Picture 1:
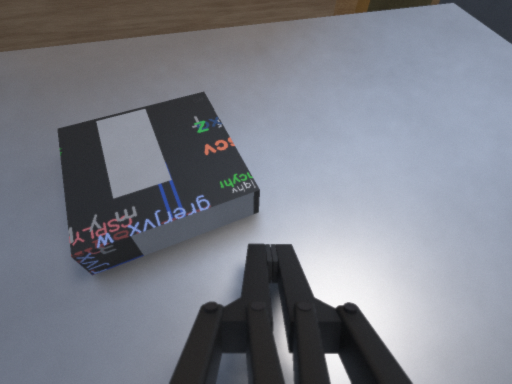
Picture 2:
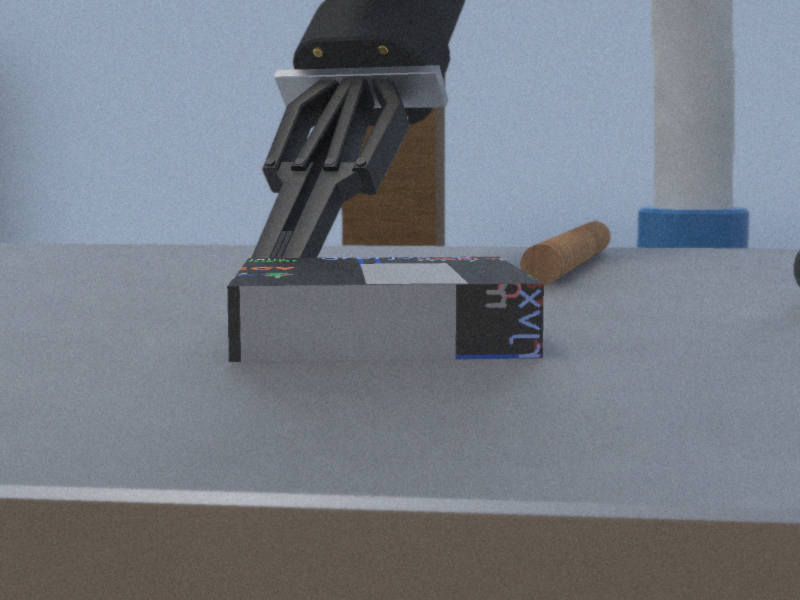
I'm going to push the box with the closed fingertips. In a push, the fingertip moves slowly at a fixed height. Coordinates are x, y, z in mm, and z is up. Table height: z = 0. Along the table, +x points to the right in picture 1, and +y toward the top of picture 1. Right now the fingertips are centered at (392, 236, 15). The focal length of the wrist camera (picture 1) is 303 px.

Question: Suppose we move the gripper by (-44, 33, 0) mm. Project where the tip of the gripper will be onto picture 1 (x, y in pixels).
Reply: (192, 200)

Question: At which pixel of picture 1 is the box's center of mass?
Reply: (156, 169)

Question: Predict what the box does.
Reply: It slides along with almost no turn.

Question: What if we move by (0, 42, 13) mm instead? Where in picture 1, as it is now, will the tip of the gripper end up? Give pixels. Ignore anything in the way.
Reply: (269, 176)

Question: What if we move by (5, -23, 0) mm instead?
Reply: (280, 300)

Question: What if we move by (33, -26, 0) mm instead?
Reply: (340, 306)

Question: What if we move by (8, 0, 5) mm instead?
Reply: (285, 250)

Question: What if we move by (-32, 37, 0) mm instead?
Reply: (214, 195)
